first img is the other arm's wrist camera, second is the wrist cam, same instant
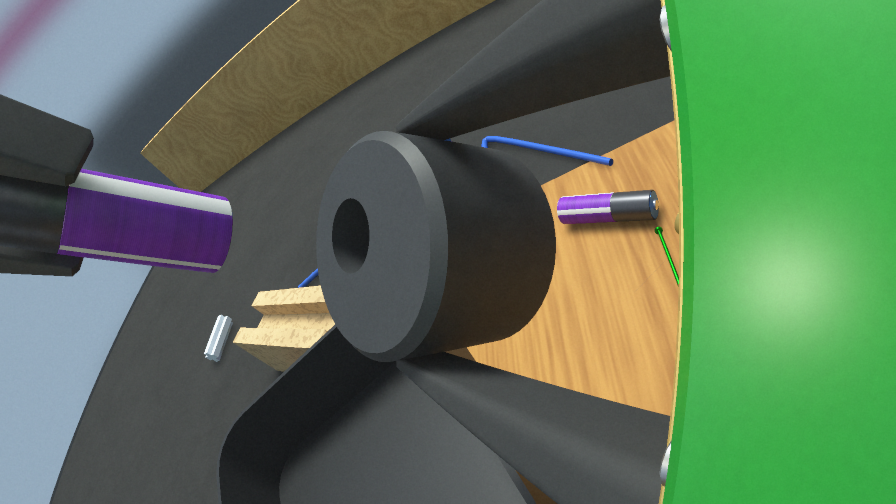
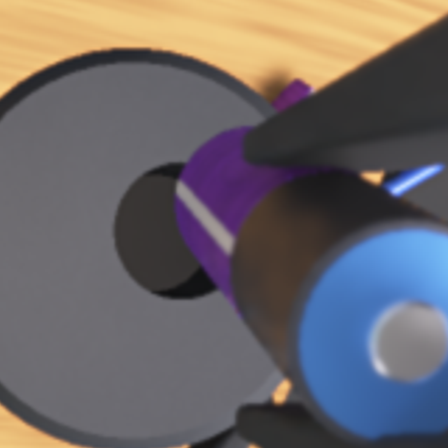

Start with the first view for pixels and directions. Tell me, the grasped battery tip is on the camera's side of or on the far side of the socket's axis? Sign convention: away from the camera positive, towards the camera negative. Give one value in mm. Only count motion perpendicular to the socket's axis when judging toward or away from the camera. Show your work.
Tip at (218, 234), socket at (349, 235)
Gap along the axis ≈ 26.6 mm
Pushed straight in, it lands at (340, 234)
Its miss has a component of 9.0 px away from the camera
Scale that way ≈ 2.34 px/mm
Offset = 9.0 / 2.34 = 3.8 mm
=> 3.8
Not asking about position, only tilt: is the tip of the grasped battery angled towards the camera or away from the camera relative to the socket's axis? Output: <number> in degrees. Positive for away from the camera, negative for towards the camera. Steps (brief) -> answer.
If it were straight, the grasped battery would be seen about 75° from end-on
It's seen about 68° from end-on
Its back end leans 75 - 68 = 7° towards the camera, so its tip points away from the camera
=> 7
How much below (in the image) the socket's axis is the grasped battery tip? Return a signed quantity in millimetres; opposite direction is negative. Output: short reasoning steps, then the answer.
Tip at (218, 234), socket at (349, 235)
Gap along the axis ≈ 26.6 mm
Pushed straight in, it lands at (340, 234)
Its miss has a component of 1.0 px up in the image
Scale that way ≈ 4.81 px/mm
Offset = 1.0 / 4.81 = 0.2 mm
=> -0.2
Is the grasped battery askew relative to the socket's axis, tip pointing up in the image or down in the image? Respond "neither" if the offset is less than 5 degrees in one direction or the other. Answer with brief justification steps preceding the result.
Tip at (218, 234)
30 mm back along its center line: (62, 209)
If it were straight, that would be at (60, 236)
The difference has a component of 25.6 px up in the image
At about 6.06 px/mm, that's 25.6 / 6.06 = 4.2 mm
Its back end leans asin(4.2 / 30) = 8° that way, so its tip points down in the image
=> down
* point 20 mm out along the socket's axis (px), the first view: (257, 235)
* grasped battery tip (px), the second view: (250, 201)
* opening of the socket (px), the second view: (182, 230)
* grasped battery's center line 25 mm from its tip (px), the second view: (310, 254)
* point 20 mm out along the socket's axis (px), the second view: (209, 229)
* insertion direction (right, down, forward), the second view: [-0.31, -0.03, 0.95]
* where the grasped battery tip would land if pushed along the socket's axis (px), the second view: (207, 208)
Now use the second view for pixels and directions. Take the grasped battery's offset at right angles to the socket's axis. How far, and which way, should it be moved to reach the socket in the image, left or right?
2.9 mm left
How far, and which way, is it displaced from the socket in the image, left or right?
2.9 mm right
